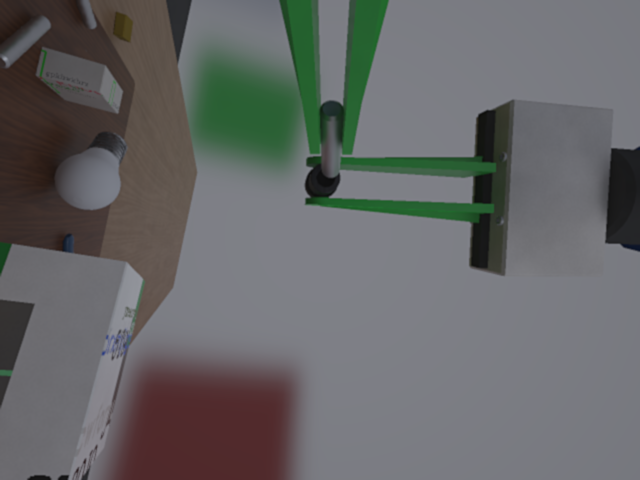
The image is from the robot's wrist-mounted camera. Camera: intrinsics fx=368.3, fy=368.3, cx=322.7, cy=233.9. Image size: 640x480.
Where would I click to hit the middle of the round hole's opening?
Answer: (325, 177)

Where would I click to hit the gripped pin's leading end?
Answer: (330, 170)

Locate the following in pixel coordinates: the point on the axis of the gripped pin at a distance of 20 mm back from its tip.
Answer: (331, 149)

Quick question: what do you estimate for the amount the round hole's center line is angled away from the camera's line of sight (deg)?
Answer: 8.1

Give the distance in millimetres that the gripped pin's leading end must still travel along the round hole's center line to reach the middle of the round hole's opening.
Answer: Hard to tell when looking along the axis: roughly 0 to 8 mm. A side view would settle it.

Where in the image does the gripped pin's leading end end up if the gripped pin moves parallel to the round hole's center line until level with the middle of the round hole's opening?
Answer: (330, 171)

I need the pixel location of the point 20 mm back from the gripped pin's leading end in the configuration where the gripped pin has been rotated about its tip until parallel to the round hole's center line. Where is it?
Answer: (335, 163)

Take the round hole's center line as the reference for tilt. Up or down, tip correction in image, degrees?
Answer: Up 16.8°

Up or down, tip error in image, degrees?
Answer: Down 16.8°

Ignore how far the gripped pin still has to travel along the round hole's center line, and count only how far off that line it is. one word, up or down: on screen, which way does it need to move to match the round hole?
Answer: down

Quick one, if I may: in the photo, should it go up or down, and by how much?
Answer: Down, 3.0 mm

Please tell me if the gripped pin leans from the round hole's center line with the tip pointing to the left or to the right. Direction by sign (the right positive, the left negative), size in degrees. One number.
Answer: 5.2
